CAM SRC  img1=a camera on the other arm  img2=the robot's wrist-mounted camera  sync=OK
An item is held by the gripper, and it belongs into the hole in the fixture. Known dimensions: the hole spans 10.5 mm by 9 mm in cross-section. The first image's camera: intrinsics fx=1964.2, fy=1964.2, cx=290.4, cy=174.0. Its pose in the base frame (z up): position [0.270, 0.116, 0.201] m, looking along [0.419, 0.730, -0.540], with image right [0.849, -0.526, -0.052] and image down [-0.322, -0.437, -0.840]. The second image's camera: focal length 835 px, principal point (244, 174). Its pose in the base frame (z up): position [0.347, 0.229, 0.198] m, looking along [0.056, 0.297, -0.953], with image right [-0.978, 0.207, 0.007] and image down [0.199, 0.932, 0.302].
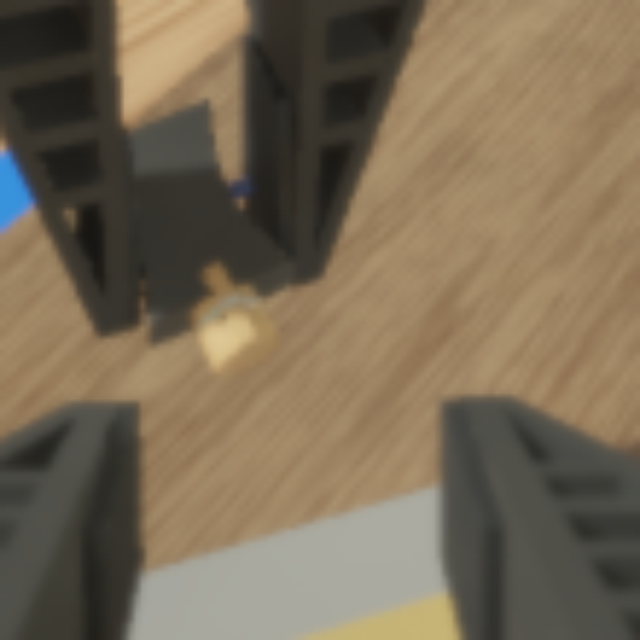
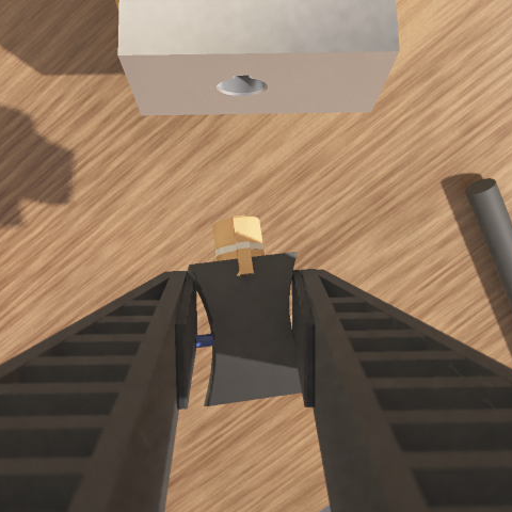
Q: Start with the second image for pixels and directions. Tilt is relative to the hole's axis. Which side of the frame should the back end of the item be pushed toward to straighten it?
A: Left
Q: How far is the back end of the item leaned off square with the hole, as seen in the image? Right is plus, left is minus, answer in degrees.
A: 7.1°
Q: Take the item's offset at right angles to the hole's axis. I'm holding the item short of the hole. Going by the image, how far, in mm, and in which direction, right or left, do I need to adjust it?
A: 2 mm, right
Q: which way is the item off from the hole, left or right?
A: left
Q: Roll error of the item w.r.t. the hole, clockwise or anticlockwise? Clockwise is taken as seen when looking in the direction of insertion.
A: clockwise
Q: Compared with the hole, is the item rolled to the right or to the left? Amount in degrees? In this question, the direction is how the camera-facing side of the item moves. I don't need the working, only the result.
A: 6.5° right
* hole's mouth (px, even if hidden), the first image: (307, 562)
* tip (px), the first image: (248, 357)
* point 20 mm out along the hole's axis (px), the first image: (252, 406)
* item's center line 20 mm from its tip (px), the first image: (179, 220)
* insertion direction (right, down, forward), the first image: [0.33, 0.86, -0.40]
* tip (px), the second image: (235, 221)
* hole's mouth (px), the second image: (242, 87)
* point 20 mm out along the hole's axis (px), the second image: (243, 188)
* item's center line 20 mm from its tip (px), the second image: (250, 330)
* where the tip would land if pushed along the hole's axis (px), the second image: (234, 87)
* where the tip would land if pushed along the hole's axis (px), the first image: (319, 559)
